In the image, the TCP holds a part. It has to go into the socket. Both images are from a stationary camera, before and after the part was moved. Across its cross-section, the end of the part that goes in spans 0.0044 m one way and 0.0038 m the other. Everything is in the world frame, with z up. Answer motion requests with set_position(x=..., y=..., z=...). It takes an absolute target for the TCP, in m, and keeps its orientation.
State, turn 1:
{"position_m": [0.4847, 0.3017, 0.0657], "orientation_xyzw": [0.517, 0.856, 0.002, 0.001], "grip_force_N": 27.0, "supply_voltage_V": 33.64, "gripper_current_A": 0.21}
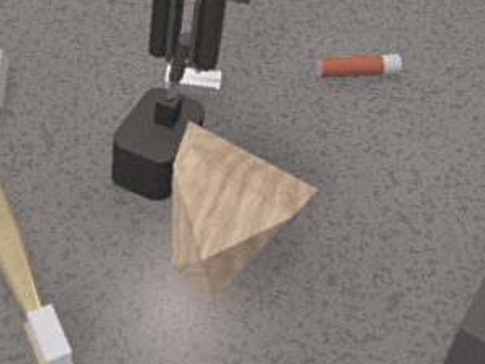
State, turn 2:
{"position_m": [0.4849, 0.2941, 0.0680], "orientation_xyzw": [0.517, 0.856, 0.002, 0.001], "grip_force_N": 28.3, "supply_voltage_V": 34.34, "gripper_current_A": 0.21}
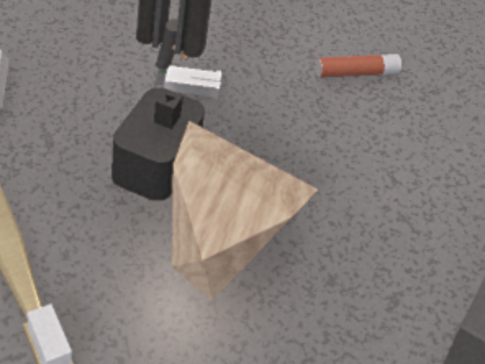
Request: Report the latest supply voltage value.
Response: 34.34 V
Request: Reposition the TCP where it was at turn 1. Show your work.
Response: Now at [0.4849, 0.2941, 0.0680]
Move by [-0.0002, 0.0076, -0.0023]
x: 0.4849 - 0.0002 = 0.4847
y: 0.2941 + 0.0076 = 0.3017
z: 0.0680 - 0.0023 = 0.0657
So: set_position(x=0.4847, y=0.3017, z=0.0657)
